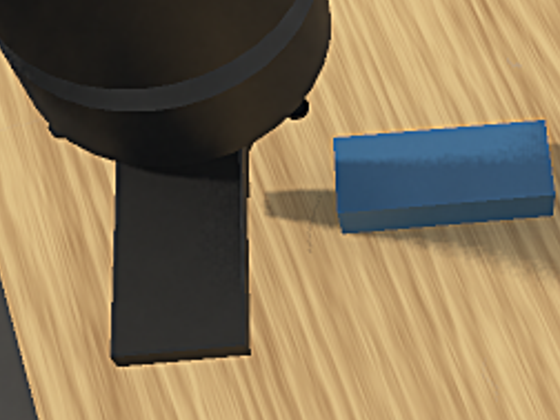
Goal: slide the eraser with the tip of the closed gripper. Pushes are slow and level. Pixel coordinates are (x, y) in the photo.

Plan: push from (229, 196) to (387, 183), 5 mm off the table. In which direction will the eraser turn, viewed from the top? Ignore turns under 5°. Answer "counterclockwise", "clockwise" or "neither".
neither
